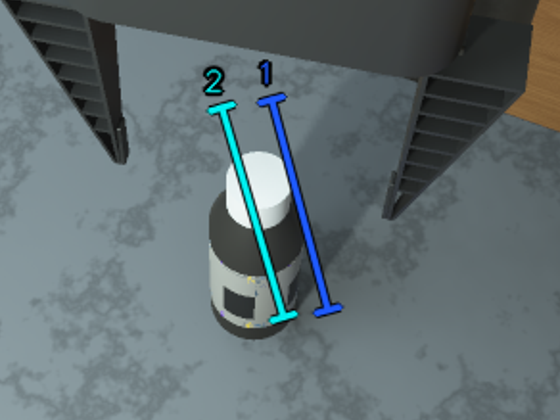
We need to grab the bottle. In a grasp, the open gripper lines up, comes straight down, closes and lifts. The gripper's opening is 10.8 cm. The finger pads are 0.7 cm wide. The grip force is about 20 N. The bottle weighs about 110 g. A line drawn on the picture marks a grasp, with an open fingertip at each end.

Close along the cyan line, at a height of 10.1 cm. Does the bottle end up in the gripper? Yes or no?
Yes
